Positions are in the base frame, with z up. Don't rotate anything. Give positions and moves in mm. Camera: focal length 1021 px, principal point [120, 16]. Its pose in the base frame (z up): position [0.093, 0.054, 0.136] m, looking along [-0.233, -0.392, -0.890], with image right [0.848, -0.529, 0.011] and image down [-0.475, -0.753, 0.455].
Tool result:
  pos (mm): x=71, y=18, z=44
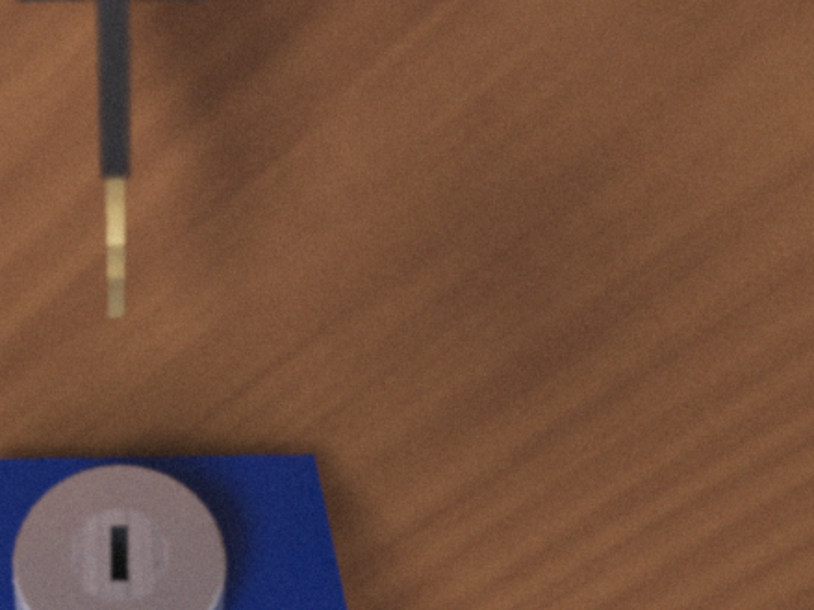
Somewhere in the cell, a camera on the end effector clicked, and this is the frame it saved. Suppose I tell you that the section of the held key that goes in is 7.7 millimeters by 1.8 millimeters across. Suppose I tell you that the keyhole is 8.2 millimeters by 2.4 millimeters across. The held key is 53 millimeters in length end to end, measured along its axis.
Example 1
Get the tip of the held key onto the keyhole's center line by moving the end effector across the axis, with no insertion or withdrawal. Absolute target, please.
x=71, y=18, z=44

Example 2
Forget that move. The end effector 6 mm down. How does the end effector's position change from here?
x=0, y=0, z=-6
